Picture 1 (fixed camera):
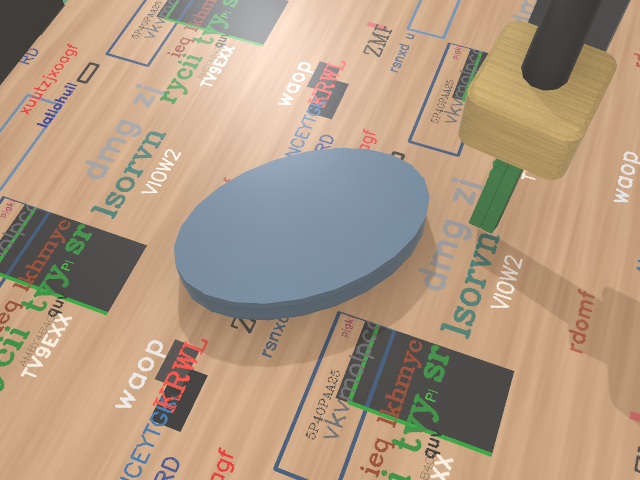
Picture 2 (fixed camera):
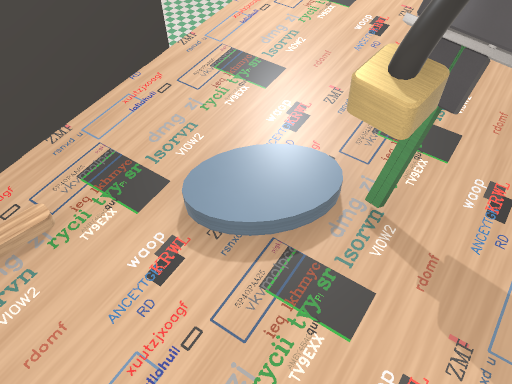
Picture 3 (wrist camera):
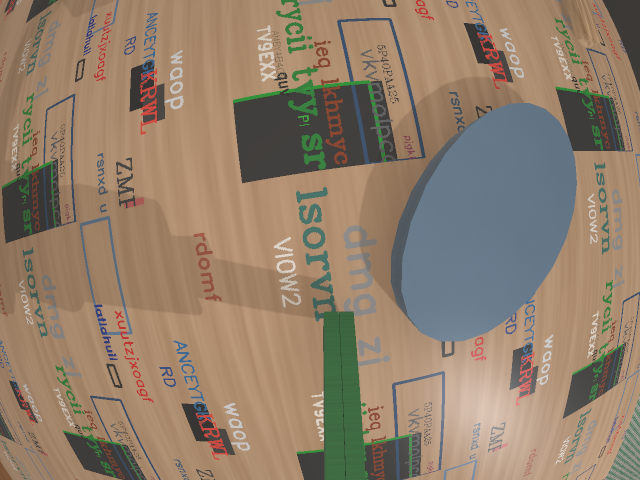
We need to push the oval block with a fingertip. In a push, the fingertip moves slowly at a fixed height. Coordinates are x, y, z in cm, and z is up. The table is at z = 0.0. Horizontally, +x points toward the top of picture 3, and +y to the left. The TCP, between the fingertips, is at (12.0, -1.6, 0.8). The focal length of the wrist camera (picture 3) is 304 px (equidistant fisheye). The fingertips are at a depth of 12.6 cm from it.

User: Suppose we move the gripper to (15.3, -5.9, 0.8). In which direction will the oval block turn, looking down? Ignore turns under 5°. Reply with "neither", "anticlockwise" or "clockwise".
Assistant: neither

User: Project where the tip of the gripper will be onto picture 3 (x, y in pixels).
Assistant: (436, 242)
